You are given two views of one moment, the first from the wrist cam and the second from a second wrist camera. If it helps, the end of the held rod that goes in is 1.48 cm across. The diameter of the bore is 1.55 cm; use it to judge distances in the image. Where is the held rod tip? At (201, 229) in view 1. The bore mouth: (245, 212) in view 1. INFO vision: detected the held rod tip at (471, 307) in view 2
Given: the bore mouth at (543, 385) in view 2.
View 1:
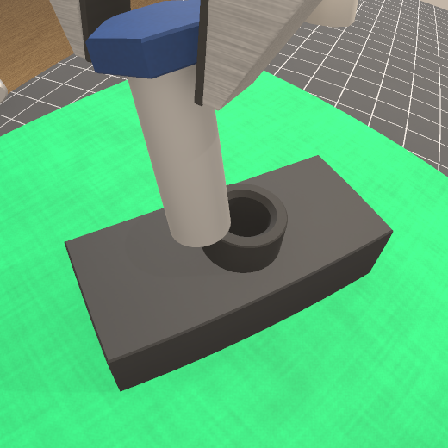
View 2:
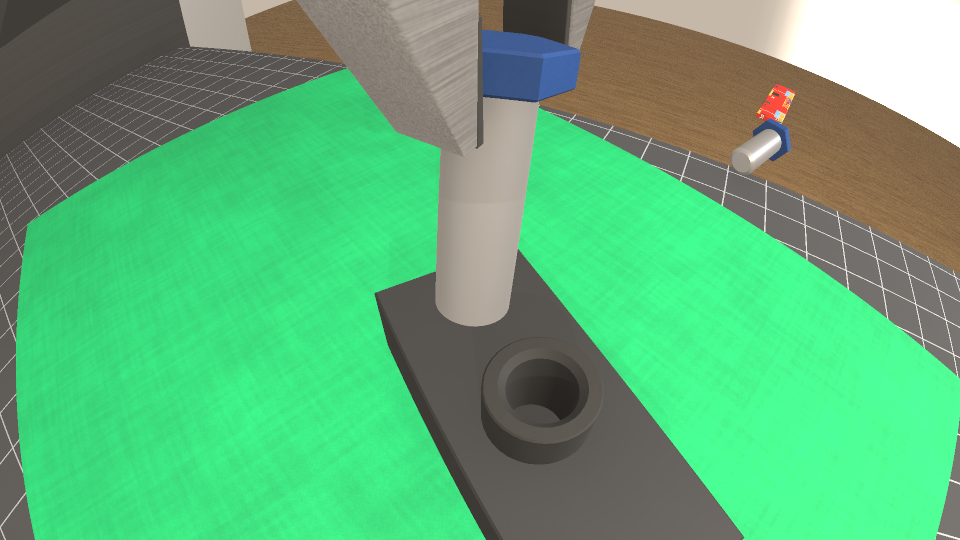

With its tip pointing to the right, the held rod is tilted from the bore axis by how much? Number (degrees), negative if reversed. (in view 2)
-3
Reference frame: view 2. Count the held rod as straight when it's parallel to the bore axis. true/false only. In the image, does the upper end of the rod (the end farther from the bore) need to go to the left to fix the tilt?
true
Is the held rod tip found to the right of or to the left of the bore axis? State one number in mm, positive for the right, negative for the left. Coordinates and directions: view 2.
-16
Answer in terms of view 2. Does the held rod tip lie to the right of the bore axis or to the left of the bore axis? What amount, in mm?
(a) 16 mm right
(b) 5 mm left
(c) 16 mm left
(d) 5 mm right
c
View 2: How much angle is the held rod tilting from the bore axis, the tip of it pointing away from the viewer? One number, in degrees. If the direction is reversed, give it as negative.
-10
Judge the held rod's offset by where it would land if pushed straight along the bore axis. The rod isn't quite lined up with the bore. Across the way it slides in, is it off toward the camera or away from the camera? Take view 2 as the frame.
away
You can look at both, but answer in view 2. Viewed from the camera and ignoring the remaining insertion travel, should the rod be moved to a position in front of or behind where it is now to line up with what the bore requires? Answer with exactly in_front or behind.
in_front
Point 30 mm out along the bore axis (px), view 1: (257, 126)
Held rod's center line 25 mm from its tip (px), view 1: (183, 144)
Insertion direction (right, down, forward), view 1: [0.06, 0.68, 0.73]
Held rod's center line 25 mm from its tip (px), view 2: (481, 197)
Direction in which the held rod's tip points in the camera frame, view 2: [-0.09, 0.81, 0.58]
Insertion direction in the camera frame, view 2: [-0.02, 0.70, 0.71]
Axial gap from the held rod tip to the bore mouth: 9 mm
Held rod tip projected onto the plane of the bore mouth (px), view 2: (472, 334)
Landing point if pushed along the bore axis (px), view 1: (200, 252)
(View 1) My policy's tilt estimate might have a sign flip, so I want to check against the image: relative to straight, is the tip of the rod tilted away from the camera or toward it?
The tip is tilted toward the camera.
